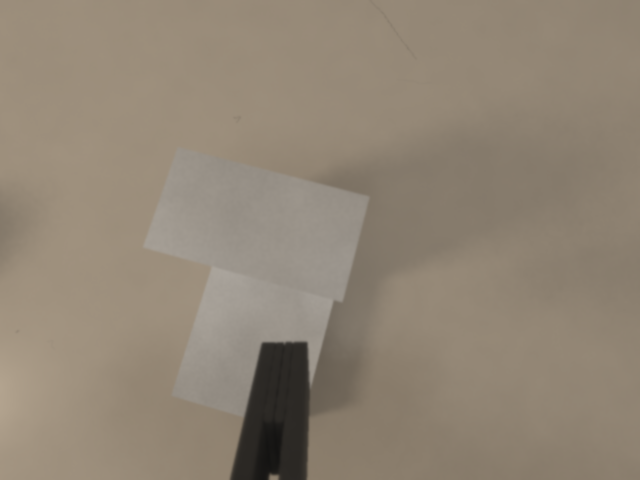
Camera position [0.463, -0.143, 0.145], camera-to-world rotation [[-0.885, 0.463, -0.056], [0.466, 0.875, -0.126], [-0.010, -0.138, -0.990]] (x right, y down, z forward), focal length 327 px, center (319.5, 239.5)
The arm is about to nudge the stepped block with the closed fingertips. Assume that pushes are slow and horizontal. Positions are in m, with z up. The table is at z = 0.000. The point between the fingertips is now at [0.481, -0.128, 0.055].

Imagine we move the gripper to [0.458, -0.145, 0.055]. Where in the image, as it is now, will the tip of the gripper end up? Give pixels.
[336, 270]

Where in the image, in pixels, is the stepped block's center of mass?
[270, 272]

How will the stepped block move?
It slides, and turns counterclockwise by about 20° (seen from above).
